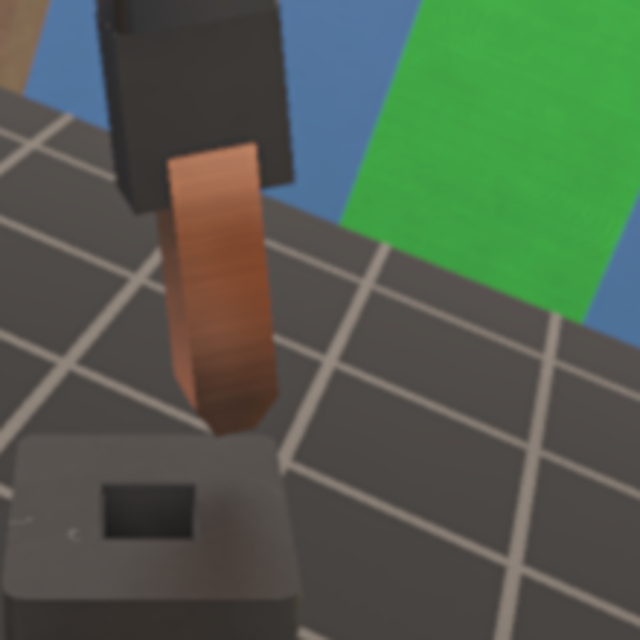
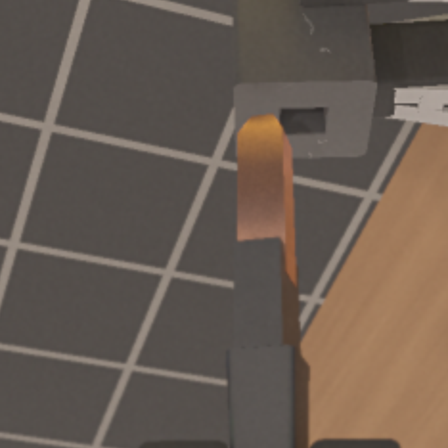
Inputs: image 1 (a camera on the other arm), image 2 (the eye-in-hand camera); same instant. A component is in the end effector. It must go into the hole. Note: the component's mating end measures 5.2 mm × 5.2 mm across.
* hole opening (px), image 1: x=149, y=509
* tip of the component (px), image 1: x=229, y=423
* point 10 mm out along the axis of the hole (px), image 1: x=150, y=360
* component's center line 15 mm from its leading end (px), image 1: x=206, y=201
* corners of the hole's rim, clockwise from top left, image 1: x=102, y=482, x=194, y=482, x=198, y=538, x=101, y=538
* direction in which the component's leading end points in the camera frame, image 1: [0.11, 0.95, 0.29]
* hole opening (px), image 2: x=303, y=121
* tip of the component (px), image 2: x=264, y=119
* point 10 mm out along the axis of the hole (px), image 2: x=307, y=195
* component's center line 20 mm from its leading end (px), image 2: x=267, y=290
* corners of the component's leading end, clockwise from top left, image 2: x=251, y=116, x=272, y=113, x=277, y=123, x=256, y=125
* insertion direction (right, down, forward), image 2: [-0.03, -0.78, 0.63]
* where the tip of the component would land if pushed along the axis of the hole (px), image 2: x=263, y=98
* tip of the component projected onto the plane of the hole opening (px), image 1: x=228, y=464
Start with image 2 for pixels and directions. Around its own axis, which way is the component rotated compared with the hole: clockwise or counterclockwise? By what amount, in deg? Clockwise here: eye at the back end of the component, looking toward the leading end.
13.3° counterclockwise
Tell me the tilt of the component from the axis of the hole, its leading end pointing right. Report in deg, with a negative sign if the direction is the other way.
1.1
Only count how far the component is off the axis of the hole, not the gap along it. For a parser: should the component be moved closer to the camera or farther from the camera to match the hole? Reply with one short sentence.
It should be moved farther from the camera.
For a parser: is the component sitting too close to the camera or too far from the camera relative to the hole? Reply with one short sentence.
It is too close to the camera.
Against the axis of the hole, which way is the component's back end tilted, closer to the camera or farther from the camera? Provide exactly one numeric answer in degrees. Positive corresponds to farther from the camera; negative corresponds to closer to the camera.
6.5
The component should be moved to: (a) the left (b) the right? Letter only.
b
